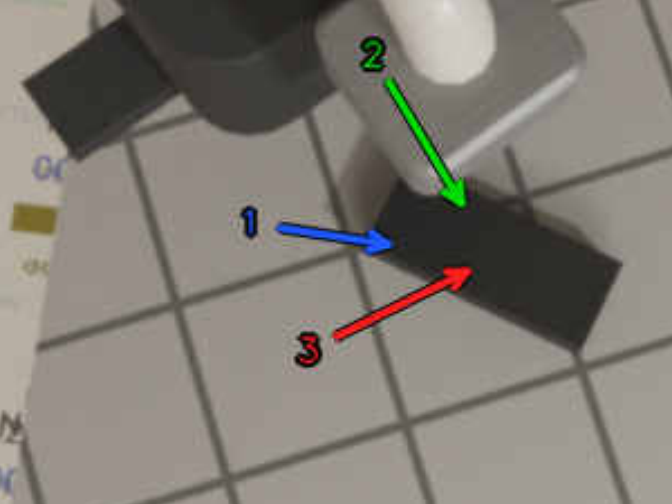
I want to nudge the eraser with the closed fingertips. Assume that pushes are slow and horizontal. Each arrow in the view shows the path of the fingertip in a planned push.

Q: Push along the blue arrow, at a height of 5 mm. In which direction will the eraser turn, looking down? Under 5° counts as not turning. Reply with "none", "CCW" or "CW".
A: none
